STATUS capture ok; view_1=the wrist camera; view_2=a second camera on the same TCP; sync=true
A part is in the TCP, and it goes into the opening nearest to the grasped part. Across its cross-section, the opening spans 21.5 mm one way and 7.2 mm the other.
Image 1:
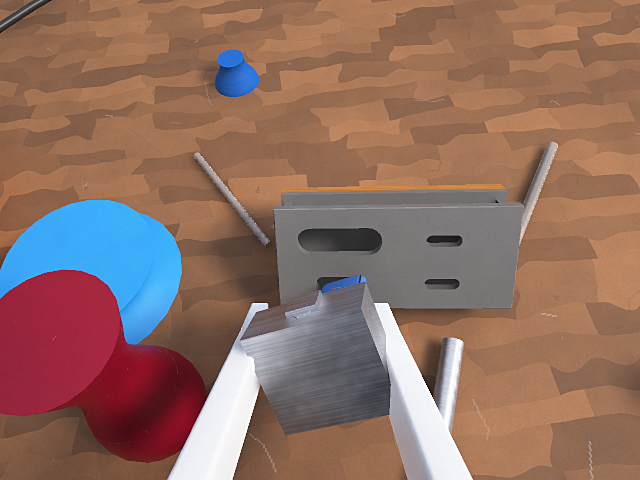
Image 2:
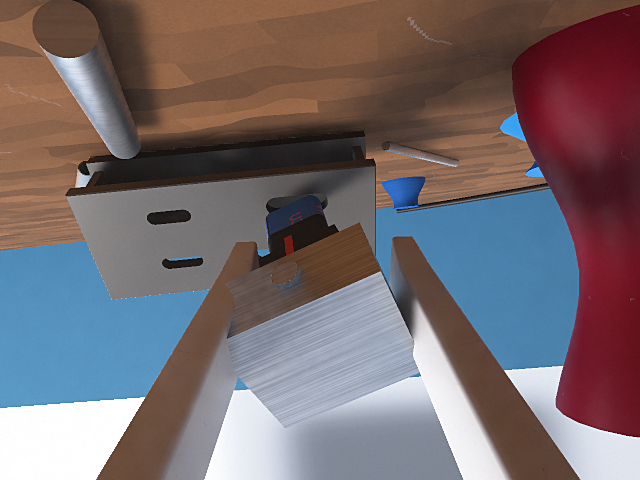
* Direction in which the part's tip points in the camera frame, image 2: [-0.17, -0.58, 0.80]
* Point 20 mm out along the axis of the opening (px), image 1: (338,306)
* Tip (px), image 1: (344,285)
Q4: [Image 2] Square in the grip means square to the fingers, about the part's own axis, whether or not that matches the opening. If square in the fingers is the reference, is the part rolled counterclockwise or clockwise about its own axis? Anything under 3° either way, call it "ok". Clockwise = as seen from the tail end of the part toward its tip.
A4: Counterclockwise
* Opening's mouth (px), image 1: (340,284)
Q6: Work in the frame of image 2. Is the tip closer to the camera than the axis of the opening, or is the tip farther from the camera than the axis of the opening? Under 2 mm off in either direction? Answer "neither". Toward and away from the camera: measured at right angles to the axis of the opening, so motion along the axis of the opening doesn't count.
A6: neither
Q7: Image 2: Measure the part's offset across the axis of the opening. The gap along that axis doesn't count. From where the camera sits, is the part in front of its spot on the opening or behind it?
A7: behind
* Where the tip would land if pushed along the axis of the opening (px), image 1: (344,282)
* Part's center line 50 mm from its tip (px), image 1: (327,348)
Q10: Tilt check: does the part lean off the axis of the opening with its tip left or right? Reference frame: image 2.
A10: Left
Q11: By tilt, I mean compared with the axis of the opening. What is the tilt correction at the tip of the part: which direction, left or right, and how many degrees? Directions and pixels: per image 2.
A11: Right, 5°
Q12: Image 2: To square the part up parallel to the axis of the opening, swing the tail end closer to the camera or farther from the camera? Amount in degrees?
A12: 0°
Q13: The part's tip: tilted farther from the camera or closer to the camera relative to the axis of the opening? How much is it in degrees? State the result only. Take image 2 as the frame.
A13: 0°
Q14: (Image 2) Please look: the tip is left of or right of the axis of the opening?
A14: Left
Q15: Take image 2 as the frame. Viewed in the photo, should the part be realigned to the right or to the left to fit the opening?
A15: Right
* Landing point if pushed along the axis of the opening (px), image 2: (291,206)
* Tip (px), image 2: (292,210)
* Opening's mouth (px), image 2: (297,204)
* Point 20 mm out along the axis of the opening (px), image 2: (299,238)
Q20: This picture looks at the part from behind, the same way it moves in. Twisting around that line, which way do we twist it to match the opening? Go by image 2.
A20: Clockwise.
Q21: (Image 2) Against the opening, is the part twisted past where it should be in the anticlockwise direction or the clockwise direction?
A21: anticlockwise
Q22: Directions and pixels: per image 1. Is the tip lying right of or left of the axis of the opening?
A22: Right
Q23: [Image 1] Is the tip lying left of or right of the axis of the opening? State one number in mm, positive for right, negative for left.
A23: 2
